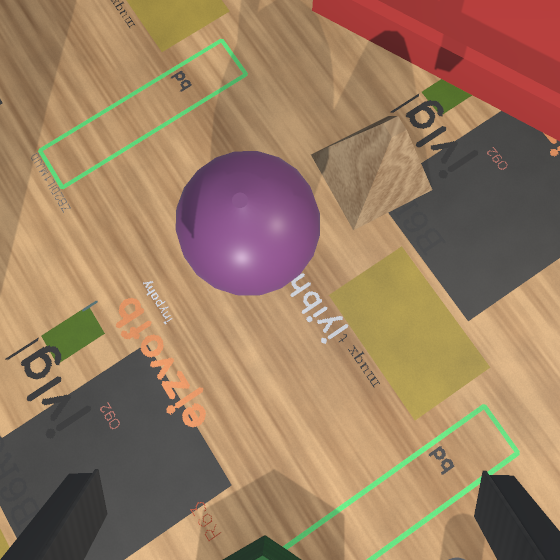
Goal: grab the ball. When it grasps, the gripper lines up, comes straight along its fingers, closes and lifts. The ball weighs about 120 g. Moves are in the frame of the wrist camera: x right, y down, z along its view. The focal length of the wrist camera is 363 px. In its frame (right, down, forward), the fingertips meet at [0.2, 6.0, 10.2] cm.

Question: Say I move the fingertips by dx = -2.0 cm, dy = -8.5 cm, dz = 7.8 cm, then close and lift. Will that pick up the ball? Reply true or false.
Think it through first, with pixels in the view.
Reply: Open fingertips: [139, 229] and [350, 227]
Their height above the table: 4.2 cm
Way in: clear.
The fingers overlap it by 2.9 cm from their tips.
Width at the pads: 7.0 cm
Once gripped, the pads press on it about 10° from head-on.
Weight: about 120 g
Center of mass: [249, 225]
The pads can hold that.
Answer: true

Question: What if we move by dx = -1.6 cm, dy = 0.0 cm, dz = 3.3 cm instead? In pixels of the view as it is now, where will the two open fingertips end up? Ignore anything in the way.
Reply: [102, 440] and [384, 441]

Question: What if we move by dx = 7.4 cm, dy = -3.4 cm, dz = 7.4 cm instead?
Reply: [328, 334] and [547, 333]

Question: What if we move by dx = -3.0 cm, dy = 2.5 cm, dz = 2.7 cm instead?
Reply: [55, 517] and [349, 519]
